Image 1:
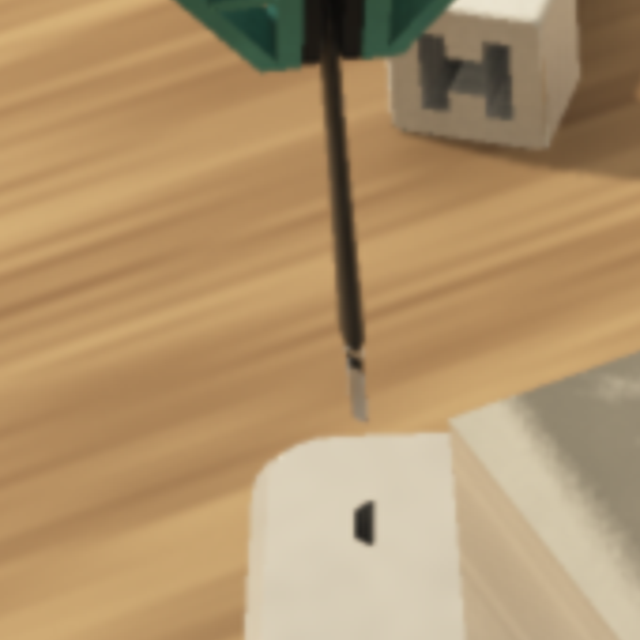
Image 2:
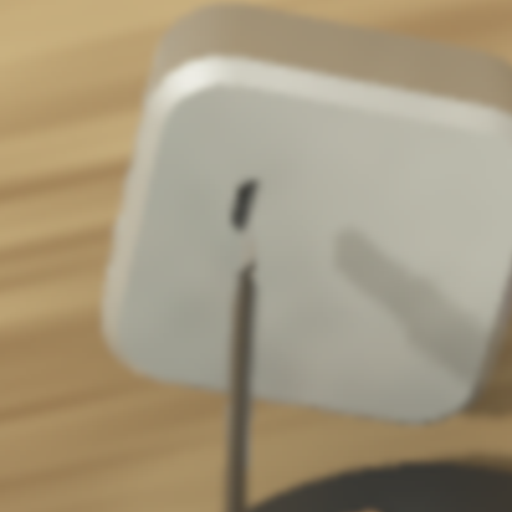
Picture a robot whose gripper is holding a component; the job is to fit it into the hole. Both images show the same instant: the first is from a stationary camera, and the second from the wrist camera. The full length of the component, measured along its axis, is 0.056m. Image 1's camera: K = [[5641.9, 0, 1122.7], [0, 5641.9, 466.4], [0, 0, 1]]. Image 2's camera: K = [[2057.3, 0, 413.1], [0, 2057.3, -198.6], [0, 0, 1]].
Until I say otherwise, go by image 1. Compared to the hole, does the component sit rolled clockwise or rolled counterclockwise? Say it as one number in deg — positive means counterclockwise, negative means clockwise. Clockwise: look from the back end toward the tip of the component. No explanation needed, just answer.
+8
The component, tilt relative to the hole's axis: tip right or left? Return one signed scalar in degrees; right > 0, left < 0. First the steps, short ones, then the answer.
Tip at [357, 405]
30 mm back along its center line: [332, 91]
If it were straight, that would be at [330, 92]
The difference has a component of 2.6 px right
At about 13.87 px/mm, that's 2.6 / 13.87 = 0.2 mm
Its back end leans asin(0.2 / 30) = 0° that way
Answer: 0
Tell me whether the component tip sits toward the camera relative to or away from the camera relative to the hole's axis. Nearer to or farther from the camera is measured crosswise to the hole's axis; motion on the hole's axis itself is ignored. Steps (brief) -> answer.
Image 1: tip at [357, 405], hole at [364, 523]
Image 2: tip at [247, 249], hole at [243, 205]
Let g be the gap along the axis, d the offset away from image 1's camera, and s the offset to the right in image 1
s ≈ 0.3 mm
In image 1 it looks 9.0 mm out along the axis: 0.75 g + 0.66 d = 9.0
In image 2 it looks 3.1 mm out along the axis: 0.53 g - 0.85 d + 0.06 s = 3.1
Solving: g = 9.8 mm, d = 2.5 mm
Answer: away
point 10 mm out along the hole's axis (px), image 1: [355, 424]
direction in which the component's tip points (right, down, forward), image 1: [-0.03, 0.76, 0.65]
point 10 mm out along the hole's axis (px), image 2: [238, 279]
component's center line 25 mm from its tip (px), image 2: [236, 474]
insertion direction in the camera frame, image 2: [-0.04, -0.35, 0.94]
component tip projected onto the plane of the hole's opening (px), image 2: [251, 178]
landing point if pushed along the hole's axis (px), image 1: [366, 501]
